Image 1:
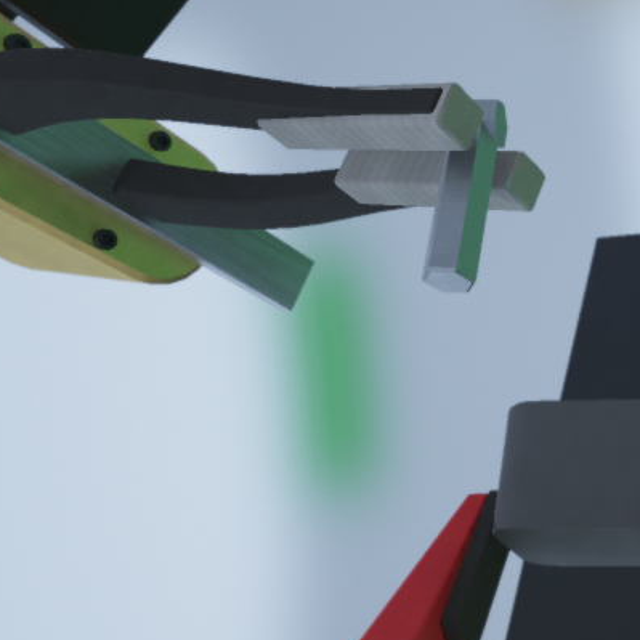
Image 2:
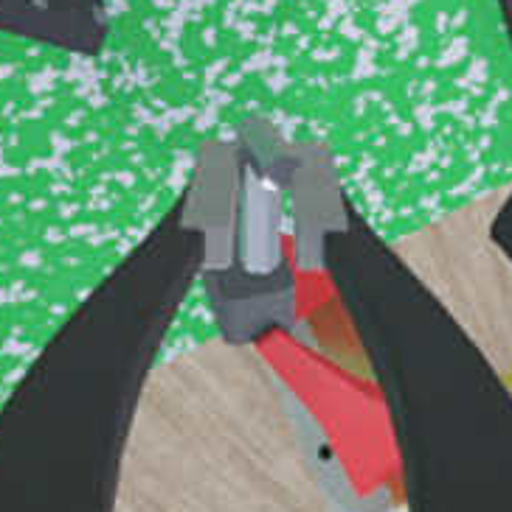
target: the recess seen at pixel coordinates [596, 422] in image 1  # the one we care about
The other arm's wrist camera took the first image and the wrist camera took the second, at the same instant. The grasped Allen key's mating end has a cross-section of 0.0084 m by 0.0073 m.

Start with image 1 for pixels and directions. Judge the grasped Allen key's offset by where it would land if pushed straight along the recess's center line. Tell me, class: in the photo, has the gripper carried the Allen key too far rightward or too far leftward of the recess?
It has carried it too far leftward.
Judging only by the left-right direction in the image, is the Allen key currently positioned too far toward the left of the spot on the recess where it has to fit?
Yes
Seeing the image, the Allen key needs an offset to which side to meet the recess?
The right
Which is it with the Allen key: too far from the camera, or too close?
Too far from the camera, 16.4 mm.
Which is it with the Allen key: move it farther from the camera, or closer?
Move it closer to the camera, 16.4 mm.
